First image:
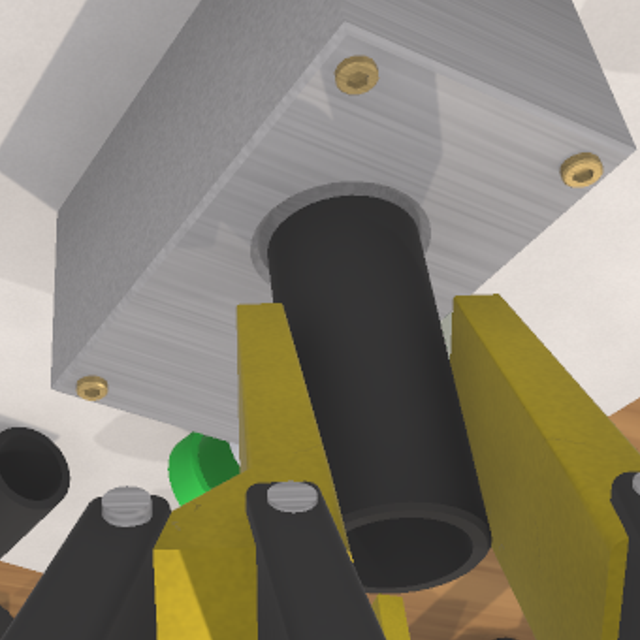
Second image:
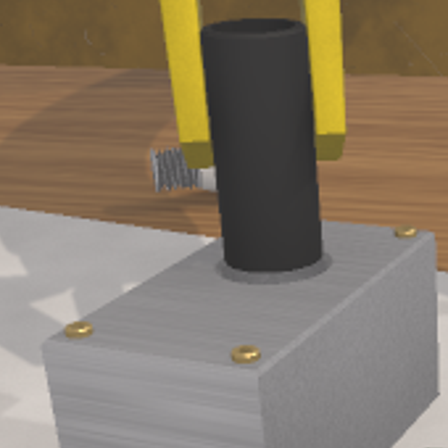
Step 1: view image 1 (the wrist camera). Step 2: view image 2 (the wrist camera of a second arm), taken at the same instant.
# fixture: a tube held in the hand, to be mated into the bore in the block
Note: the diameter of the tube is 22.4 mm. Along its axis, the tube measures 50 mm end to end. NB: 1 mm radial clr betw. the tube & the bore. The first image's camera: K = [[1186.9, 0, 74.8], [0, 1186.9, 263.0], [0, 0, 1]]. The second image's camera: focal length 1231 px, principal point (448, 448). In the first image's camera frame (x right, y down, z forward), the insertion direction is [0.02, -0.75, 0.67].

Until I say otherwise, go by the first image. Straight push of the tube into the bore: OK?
No. Shift the tube 0.9 mm away from the viewer. Then push it straight in.
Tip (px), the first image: (342, 248)
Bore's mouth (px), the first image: (339, 245)
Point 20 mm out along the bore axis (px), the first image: (358, 350)
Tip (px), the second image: (274, 256)
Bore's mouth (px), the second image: (274, 264)
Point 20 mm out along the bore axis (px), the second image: (266, 177)
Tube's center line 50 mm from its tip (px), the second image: (253, 28)
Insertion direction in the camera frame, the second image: [0.02, 0.88, 0.47]
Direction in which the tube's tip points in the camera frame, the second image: [0.02, 0.88, 0.47]
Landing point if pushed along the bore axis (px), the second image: (274, 262)
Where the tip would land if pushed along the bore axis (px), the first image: (341, 240)
